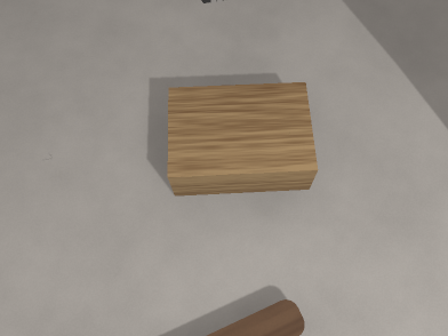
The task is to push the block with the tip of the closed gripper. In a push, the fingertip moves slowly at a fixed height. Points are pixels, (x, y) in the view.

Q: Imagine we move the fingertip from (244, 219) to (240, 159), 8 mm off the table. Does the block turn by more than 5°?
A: No.

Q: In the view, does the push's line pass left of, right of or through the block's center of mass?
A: Through it

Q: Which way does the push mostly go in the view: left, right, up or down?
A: up
